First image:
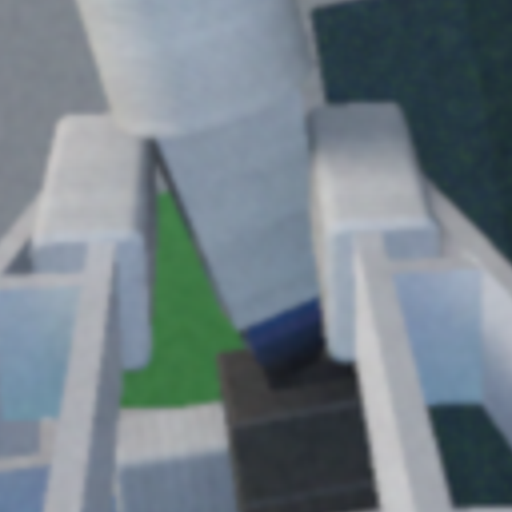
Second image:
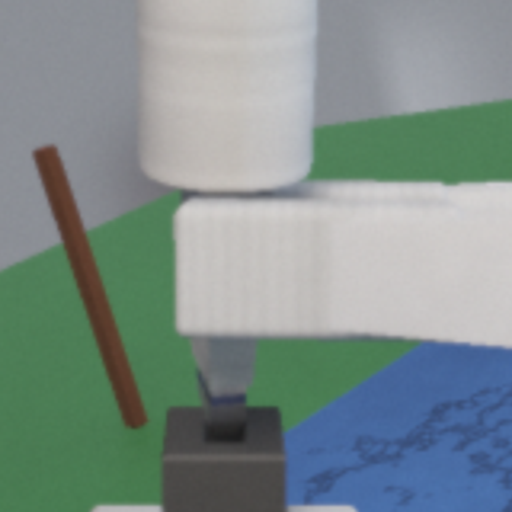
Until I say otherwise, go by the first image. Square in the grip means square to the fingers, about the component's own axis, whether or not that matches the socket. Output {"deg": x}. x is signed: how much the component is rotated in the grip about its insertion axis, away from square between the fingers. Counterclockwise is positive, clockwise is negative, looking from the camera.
{"deg": 19}
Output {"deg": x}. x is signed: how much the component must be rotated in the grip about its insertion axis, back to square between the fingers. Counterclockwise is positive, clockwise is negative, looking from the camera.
{"deg": -19}
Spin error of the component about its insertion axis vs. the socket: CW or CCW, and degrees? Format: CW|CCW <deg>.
CCW 12
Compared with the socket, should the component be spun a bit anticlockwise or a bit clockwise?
clockwise
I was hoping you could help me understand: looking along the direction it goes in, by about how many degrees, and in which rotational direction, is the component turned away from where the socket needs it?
12° counterclockwise
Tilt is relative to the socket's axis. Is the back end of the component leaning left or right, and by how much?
Left, 8°
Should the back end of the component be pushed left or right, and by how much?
Right, 8°
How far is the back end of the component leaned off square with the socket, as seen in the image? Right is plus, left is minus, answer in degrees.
-8°
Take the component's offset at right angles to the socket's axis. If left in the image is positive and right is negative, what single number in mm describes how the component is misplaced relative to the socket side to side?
+1 mm
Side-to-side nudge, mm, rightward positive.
1 mm
